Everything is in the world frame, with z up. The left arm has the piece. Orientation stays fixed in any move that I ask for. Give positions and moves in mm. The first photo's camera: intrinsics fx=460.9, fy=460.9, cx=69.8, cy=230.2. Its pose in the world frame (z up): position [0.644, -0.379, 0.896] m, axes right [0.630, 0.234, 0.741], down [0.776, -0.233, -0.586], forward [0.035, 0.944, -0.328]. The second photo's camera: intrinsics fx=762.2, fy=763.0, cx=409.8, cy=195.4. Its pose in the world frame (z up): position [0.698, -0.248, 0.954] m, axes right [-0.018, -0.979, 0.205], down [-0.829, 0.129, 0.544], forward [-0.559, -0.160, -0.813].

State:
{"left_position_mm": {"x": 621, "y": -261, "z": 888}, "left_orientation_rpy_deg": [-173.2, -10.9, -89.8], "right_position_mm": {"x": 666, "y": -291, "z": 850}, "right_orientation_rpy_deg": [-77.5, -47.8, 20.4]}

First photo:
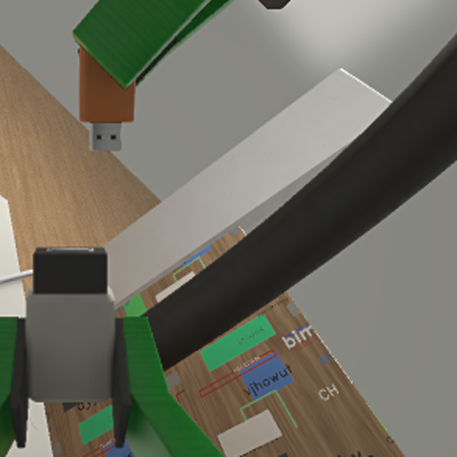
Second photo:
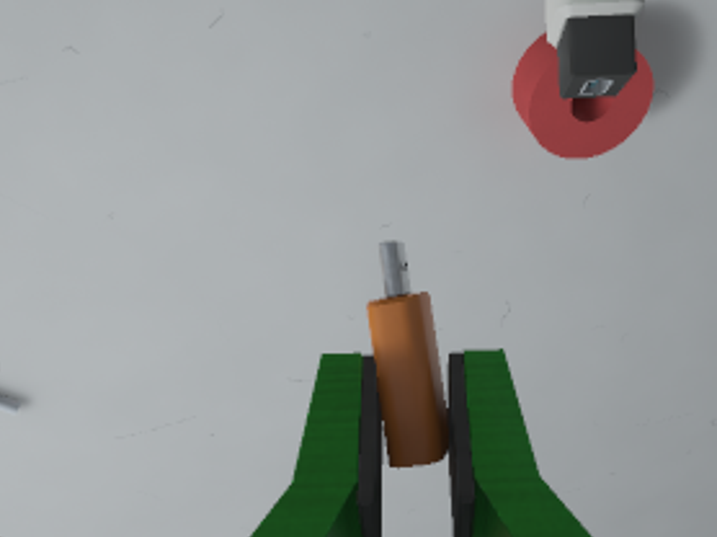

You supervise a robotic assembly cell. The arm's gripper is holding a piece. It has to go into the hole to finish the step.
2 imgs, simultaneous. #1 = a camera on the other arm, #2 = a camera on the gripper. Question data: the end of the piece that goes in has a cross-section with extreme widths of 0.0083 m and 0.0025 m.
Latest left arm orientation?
[-173.2, -10.9, -89.8]

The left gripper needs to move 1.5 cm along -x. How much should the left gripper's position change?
{"x": -15, "y": 0, "z": 0}
